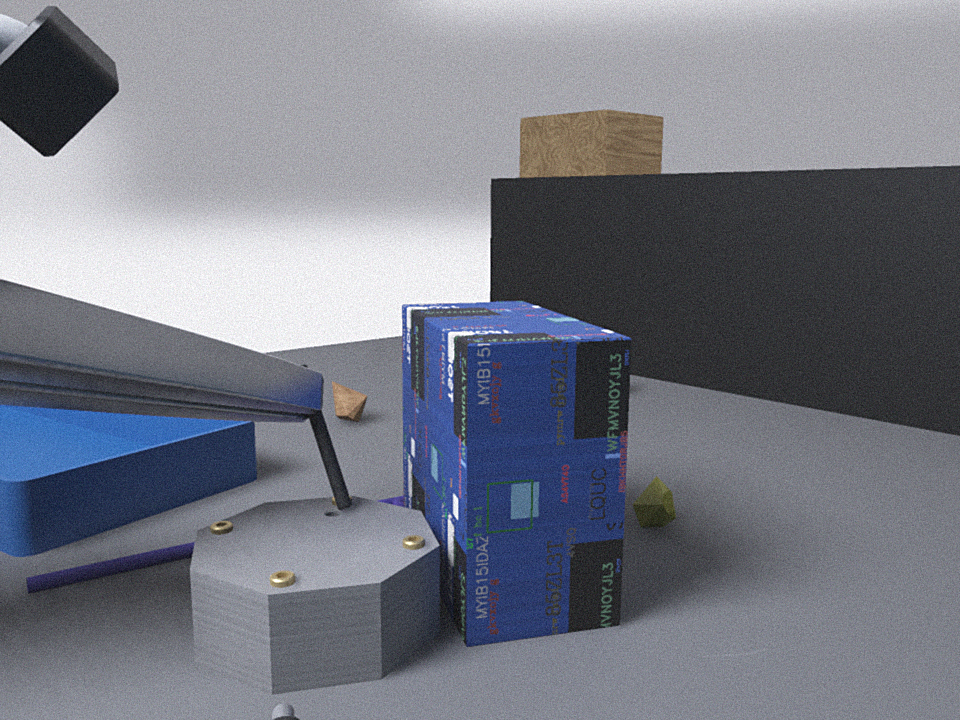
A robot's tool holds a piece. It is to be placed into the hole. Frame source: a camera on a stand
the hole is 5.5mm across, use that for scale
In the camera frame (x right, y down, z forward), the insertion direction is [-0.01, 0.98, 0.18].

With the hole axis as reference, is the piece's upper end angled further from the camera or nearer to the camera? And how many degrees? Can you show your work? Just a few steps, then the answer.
If it were straight, the piece would be seen about 70° from end-on
It's seen about 93° from end-on
Its upper end leans 93 - 70 = 23° further from the camera, so its bottom points nearer to the camera
Final answer: Further, 23 degrees
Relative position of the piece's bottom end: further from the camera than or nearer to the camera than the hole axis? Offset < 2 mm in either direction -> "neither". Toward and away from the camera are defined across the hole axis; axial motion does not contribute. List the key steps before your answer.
Bottom at (345, 508), hole at (333, 513)
Gap along the axis ≈ 1.1 mm
Pushed straight in, it lands at (345, 511)
Its miss has a component of 1.2 px further from the camera
Scale that way ≈ 1.05 px/mm
Offset = 1.2 / 1.05 = 1.1 mm
Final answer: neither
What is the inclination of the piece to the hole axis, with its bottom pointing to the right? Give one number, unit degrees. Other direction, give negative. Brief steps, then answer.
Bottom at (345, 508)
30 mm back along its center line: (318, 425)
If it were straight, that would be at (343, 422)
The difference has a component of 25.1 px to the left
At about 3.0 px/mm, that's 25.1 / 3.0 = 8.4 mm
Its upper end leans asin(8.4 / 30) = 16° that way, so its bottom points to the right
Final answer: 16
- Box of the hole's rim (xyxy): [325, 510, 341, 516]
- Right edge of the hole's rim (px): (341, 512)
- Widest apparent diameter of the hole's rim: 16 px
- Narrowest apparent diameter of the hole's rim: 6 px
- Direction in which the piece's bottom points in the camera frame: [0.33, 0.93, -0.16]
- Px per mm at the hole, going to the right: 3.0
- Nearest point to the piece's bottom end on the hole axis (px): (333, 510)
